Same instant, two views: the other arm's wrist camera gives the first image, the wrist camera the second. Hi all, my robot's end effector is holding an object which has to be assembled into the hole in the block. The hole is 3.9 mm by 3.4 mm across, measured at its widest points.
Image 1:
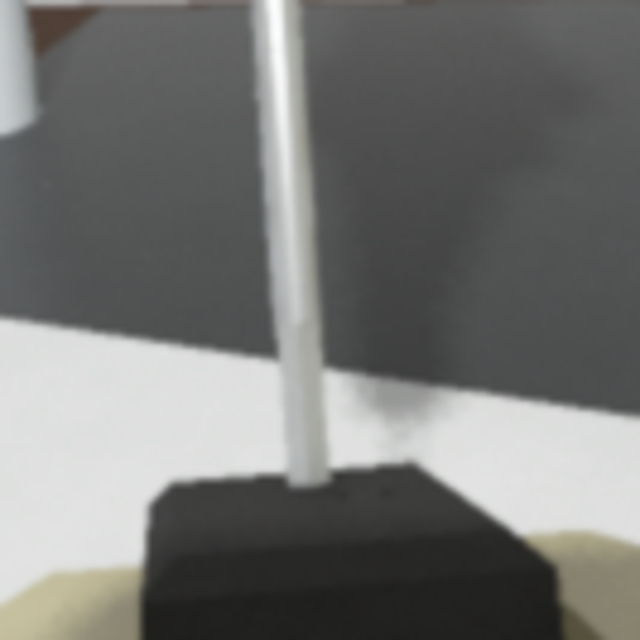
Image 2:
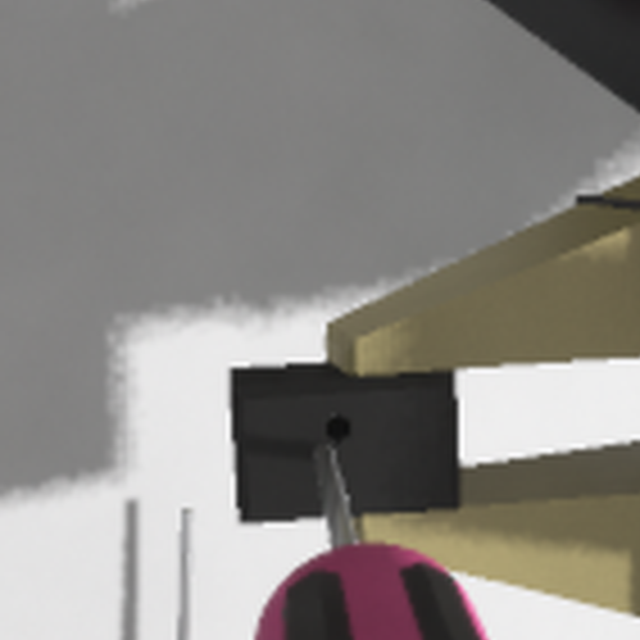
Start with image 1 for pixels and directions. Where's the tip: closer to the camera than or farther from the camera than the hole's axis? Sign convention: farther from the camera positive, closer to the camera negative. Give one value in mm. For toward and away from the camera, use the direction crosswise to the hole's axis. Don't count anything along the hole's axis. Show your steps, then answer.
Image 1: tip at (309, 484), hole at (366, 493)
Image 2: tip at (323, 453), hole at (337, 429)
Let g be the gap along the axis, d the offset away from image 1's camera, and s the offset to the right in image 1
s ≈ -3.4 mm
In image 1 it looks 0.7 mm out along the axis: 0.99 g + 0.14 d = 0.7
In image 2 it looks -2.7 mm across the axis (right is positive): -0.95 d + 0.31 s = -2.7
Solving: g = 0.5 mm, d = 1.7 mm
Answer: 1.7
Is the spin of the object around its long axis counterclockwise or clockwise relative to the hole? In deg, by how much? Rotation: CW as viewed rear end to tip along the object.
Hard to tell from this view: somewhere between 11° counterclockwise and 57° counterclockwise. A closer look or another angle would help.
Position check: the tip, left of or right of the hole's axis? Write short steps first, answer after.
Tip at (309, 484), hole at (366, 493)
Gap along the axis ≈ 0.5 mm
Pushed straight in, it lands at (310, 492)
Its miss has a component of 56.0 px left
Scale that way ≈ 16.38 px/mm
Offset = 56.0 / 16.38 = 3.4 mm
Answer: Left
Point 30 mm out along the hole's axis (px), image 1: (329, 8)
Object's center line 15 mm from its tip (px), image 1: (292, 243)
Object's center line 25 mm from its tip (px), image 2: (334, 500)
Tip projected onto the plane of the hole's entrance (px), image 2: (323, 452)
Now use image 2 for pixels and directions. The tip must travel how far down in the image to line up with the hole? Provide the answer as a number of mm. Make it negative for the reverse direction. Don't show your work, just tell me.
-3.3
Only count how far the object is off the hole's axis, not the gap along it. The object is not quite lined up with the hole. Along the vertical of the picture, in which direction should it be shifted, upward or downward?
Upward
